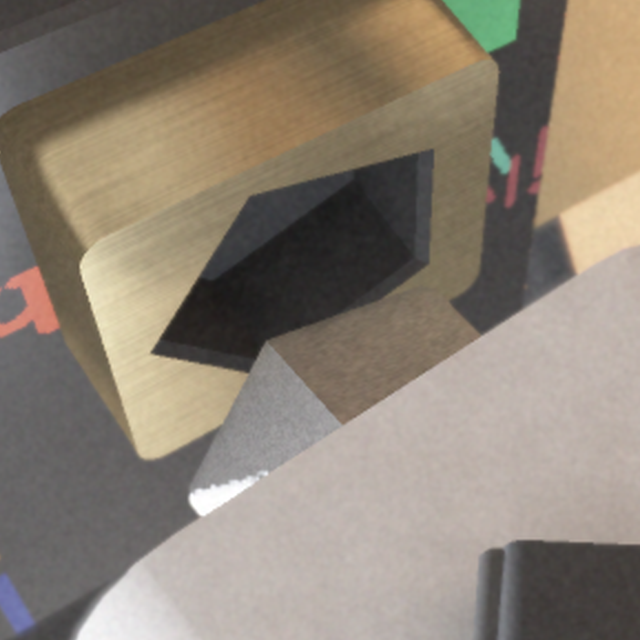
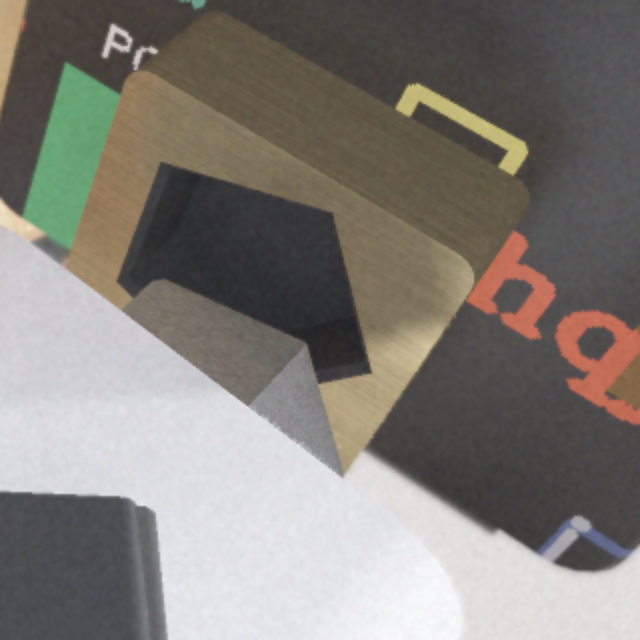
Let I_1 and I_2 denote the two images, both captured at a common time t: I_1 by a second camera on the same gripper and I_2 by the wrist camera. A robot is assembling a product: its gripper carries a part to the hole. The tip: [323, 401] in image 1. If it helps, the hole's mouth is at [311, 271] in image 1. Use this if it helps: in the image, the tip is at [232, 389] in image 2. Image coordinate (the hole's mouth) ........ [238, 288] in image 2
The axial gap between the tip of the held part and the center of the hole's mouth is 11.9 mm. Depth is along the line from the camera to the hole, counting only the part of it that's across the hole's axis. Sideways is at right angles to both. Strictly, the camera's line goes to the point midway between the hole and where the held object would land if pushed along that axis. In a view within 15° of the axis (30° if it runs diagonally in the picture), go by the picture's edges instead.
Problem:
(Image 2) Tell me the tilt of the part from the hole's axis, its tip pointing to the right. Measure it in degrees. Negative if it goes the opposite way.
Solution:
3
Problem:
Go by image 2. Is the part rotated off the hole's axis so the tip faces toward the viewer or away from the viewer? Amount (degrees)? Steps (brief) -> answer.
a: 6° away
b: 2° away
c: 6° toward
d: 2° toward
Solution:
Tip at [232, 389]
10 mm back along its center line: [171, 452]
If it were straight, that would be at [180, 451]
The difference has a component of 7.5 px away from the viewer
At about 6.6 px/mm, that's 7.5 / 6.6 = 1.1 mm
Its rear end leans asin(1.1 / 10) = 6° that way, so its tip points toward the viewer
So: c
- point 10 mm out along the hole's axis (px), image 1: [372, 352]
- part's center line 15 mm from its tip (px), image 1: [431, 522]
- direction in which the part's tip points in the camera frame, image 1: [-0.67, -0.64, 0.37]
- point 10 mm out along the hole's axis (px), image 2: [190, 342]
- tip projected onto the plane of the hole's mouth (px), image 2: [288, 322]
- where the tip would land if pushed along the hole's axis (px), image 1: [250, 300]
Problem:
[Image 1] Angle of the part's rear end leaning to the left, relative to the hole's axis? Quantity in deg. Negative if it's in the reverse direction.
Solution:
-5
